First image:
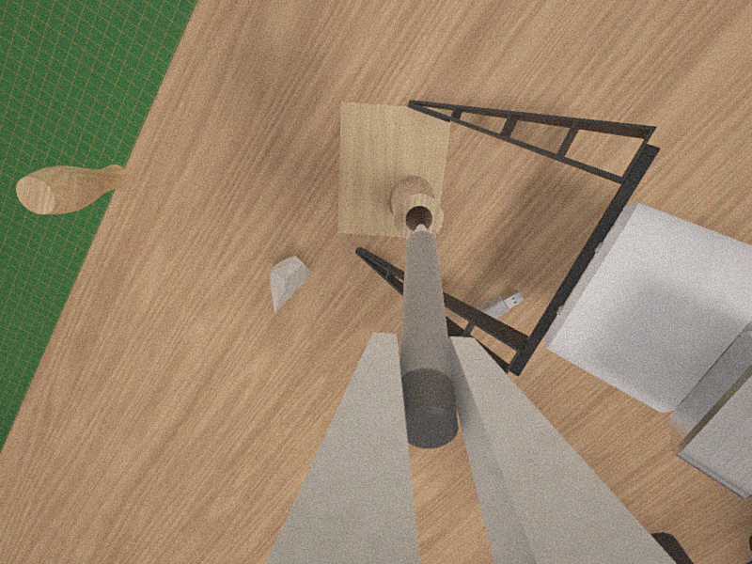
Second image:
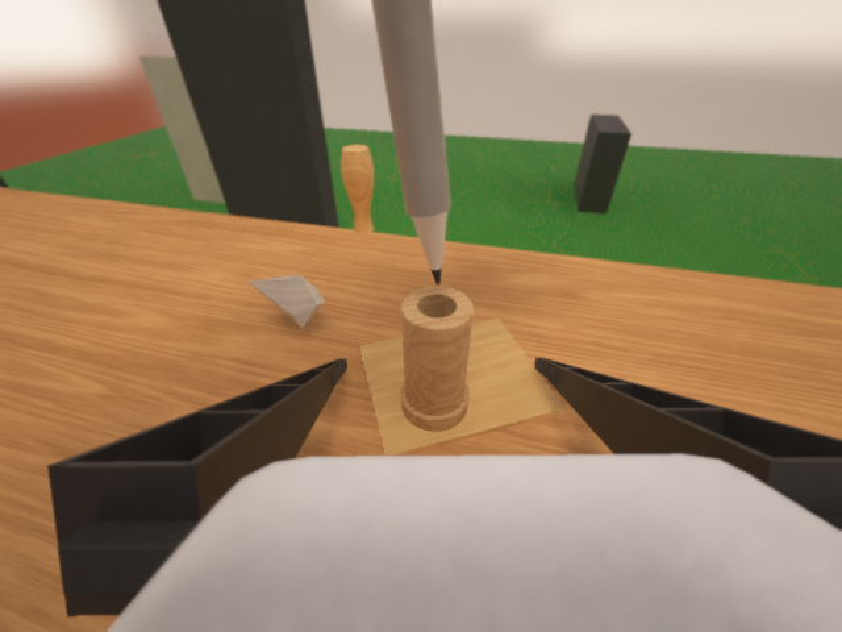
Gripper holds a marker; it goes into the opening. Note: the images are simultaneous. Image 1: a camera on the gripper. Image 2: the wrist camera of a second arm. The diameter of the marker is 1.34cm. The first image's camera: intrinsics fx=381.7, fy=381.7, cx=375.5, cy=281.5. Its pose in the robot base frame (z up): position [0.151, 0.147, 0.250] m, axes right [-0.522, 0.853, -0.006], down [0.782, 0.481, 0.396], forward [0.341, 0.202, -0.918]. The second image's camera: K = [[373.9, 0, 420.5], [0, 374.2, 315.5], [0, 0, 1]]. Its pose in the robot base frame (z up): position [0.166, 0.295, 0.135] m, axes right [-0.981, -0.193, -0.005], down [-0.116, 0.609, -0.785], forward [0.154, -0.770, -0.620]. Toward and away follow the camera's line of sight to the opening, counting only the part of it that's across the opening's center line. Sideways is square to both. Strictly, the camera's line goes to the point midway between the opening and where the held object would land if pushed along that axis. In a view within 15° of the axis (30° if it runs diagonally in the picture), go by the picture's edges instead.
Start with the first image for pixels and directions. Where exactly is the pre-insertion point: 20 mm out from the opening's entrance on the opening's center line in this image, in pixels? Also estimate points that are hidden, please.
x=423, y=229

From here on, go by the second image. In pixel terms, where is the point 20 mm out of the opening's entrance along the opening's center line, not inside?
x=438, y=255

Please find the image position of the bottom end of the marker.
x=438, y=284

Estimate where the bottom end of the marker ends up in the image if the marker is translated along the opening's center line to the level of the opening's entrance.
x=437, y=305

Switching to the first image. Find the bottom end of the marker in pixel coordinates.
x=420, y=223

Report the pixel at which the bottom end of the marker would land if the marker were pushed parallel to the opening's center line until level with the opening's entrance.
x=419, y=218

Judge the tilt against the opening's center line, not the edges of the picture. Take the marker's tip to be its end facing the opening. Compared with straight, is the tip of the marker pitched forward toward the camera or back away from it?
The tip is pitched forward toward the camera.

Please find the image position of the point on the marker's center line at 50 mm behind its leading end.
x=422, y=270

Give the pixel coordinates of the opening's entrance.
x=419, y=219

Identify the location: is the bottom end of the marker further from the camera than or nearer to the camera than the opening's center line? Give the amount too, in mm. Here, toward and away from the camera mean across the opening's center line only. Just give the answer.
0 mm

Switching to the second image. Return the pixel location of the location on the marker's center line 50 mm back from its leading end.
x=417, y=120

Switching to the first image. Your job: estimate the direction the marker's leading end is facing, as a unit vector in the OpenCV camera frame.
[0.09, -0.49, 0.87]

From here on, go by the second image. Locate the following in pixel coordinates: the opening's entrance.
x=437, y=305

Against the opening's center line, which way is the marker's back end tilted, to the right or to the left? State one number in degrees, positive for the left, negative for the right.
+7.7

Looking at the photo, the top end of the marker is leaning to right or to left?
left

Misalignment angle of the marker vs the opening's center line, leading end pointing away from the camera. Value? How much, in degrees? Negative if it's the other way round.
-2.0

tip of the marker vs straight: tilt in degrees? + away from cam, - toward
-2.0°
